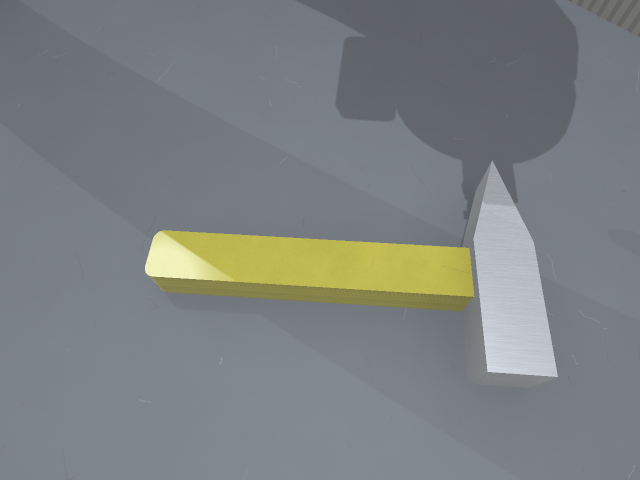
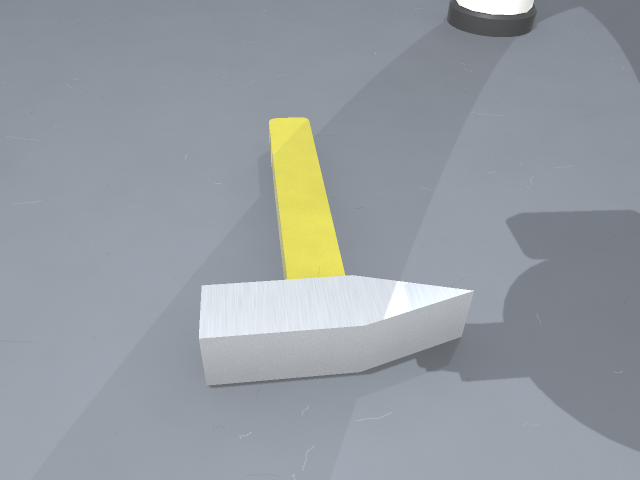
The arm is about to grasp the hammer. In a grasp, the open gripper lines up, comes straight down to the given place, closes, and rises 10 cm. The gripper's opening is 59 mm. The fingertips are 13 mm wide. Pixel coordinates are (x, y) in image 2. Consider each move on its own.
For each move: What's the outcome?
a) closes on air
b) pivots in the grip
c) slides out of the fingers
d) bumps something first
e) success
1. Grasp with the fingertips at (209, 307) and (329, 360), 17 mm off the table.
d
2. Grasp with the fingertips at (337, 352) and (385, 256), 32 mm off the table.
a
